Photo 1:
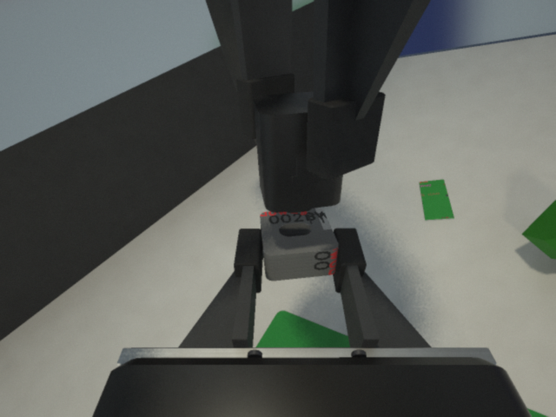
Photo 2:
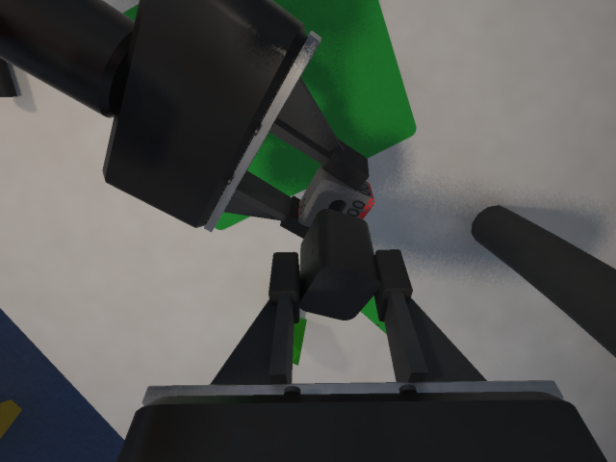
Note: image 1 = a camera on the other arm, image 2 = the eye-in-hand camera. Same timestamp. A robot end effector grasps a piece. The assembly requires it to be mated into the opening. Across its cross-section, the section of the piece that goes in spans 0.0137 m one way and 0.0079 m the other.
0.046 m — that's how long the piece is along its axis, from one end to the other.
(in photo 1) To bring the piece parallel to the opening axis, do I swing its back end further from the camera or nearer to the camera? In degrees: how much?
1 deg further
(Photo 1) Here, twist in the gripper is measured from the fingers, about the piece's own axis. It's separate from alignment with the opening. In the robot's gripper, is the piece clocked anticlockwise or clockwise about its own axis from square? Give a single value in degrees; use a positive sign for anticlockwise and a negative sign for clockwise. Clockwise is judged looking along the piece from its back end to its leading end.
-24
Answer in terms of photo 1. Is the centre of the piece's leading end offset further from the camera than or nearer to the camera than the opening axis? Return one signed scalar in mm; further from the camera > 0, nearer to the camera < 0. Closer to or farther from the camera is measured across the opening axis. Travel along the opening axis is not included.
-2.4
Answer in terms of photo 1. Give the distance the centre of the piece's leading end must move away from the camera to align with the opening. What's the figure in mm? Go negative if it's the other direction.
2.4
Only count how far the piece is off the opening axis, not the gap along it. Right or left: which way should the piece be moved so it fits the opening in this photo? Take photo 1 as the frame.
left
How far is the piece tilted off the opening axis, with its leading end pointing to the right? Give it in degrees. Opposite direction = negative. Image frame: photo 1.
1
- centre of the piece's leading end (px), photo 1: (298, 207)
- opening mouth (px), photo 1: (295, 229)
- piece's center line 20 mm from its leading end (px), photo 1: (298, 167)
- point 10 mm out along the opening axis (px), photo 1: (295, 212)
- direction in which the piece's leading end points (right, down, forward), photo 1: [0.03, 0.83, 0.56]
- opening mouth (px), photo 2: (335, 210)
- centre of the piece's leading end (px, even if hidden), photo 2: (332, 226)
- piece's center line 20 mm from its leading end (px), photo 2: (334, 253)
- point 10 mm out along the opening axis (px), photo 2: (337, 222)
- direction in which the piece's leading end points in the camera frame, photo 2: [0.00, -0.65, 0.76]
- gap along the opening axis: 14.2 mm
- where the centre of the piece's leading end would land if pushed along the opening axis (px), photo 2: (331, 210)
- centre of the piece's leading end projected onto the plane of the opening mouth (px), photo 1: (297, 232)
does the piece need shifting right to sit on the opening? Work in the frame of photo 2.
yes
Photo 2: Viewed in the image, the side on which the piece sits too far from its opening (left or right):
Left
